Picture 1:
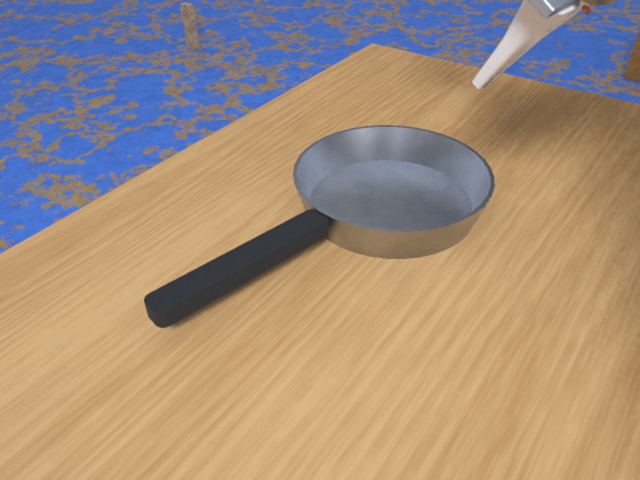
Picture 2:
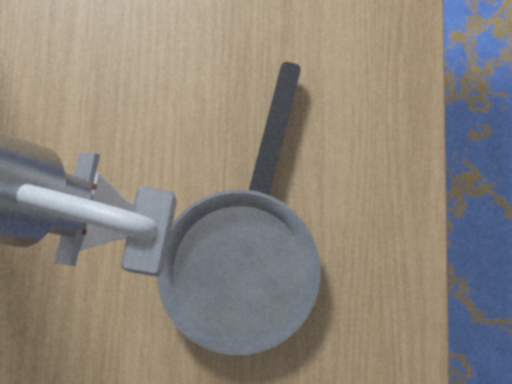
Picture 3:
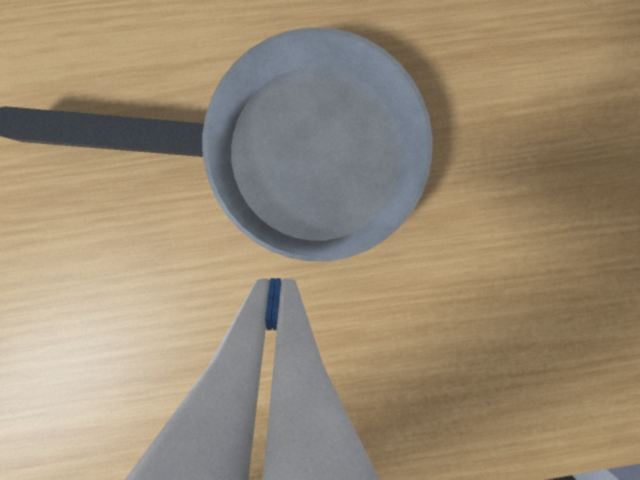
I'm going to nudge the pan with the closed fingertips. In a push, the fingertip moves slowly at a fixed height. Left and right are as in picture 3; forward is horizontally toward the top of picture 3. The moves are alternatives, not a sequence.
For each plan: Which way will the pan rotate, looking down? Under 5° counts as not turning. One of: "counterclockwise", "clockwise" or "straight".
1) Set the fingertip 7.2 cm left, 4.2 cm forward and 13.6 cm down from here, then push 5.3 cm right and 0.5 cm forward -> counterclockwise
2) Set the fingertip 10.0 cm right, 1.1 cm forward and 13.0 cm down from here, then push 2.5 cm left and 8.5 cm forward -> counterclockwise
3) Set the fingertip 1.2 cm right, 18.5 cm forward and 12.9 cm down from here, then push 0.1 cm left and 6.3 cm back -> straight
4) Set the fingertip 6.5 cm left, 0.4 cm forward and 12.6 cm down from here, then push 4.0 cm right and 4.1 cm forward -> straight
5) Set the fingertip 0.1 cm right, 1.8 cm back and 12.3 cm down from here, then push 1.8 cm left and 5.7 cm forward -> clockwise
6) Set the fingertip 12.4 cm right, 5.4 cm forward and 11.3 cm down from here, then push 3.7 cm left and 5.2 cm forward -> counterclockwise
